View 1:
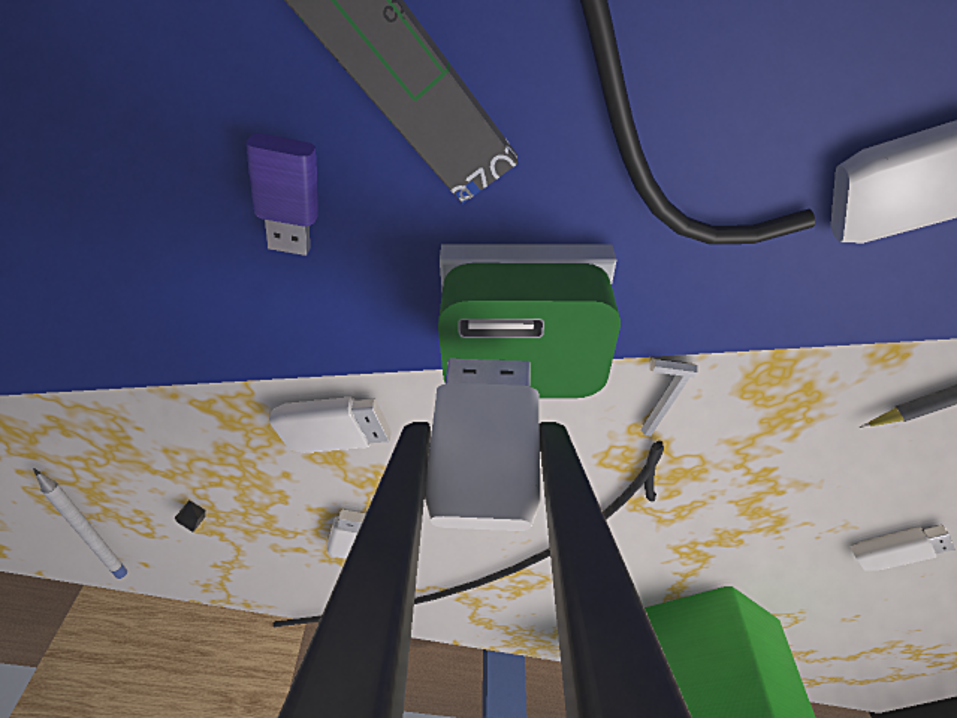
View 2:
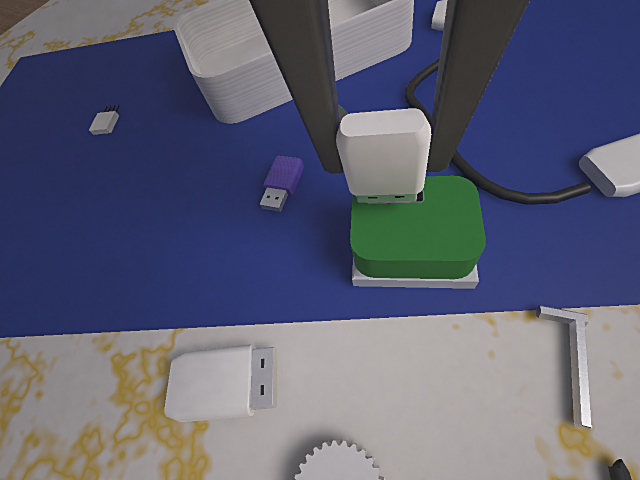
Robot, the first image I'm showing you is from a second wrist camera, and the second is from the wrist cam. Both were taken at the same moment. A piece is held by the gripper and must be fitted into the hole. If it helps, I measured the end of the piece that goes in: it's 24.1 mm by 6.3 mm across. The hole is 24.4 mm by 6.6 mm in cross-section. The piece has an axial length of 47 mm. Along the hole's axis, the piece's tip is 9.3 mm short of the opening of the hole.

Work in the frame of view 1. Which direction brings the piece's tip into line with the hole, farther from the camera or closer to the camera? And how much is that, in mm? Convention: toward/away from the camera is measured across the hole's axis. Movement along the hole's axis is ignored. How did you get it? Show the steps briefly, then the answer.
View 1: tip at [489, 365], hole at [501, 328]
View 2: tip at [386, 195], hole at [394, 196]
Let g be the gap along the axis, d the offset away from view 1's camera, and s the offset to the right in view 1
s ≈ -3.5 mm
In view 1 it looks 10.8 mm out along the axis: 0.66 g + 0.75 d + 0.01 s = 10.8
In view 2 it looks 0.2 mm out along the axis: 0.58 g - 0.81 d + 0.03 s = 0.2
Solving: g = 9.3 mm, d = 6.3 mm
So: closer, 6.3 mm
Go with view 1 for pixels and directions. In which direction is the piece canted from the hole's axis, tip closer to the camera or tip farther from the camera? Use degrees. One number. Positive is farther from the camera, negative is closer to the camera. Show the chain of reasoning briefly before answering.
Tip at [489, 365]
30 mm back along its center line: [484, 460]
If it were straight, that would be at [487, 450]
The difference has a component of 10.7 px farther from the camera
At about 2.27 px/mm, that's 10.7 / 2.27 = 4.7 mm
Its rear end leans asin(4.7 / 30) = 9° that way, so its tip points closer to the camera
So: -9
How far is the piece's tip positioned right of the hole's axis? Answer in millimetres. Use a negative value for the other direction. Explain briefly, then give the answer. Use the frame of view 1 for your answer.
Tip at [489, 365], hole at [501, 328]
Gap along the axis ≈ 9.3 mm
Pushed straight in, it lands at [489, 343]
Its miss has a component of 11.6 px left
Scale that way ≈ 3.32 px/mm
Offset = 11.6 / 3.32 = 3.5 mm
So: -3.5
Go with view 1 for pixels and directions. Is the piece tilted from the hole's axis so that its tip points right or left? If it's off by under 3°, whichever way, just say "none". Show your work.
Tip at [489, 365]
30 mm back along its center line: [484, 460]
If it were straight, that would be at [487, 450]
The difference has a component of 3.5 px left
At about 3.93 px/mm, that's 3.5 / 3.93 = 0.9 mm
Its rear end leans asin(0.9 / 30) = 2° that way, so its tip points right
So: none
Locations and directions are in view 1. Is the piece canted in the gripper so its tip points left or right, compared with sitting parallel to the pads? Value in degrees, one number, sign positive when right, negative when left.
+3
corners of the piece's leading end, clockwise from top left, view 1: [447, 357], [530, 360], [529, 372], [448, 370]
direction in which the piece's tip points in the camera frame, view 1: [0.05, -0.80, 0.59]
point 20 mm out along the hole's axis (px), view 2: [395, 166]
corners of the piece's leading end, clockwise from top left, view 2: [357, 189], [416, 187], [416, 201], [357, 203]
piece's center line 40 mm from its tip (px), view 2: [382, 136]
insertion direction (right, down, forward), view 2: [0.16, 0.48, 0.86]
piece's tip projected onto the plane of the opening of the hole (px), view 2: [386, 207]
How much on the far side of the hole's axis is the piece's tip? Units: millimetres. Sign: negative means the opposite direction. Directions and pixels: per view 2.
-6.3
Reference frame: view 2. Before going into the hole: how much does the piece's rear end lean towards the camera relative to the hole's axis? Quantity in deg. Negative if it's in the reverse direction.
+9
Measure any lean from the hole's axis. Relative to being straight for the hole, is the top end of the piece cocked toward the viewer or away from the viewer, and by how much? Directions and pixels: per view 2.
Toward the viewer, 9°
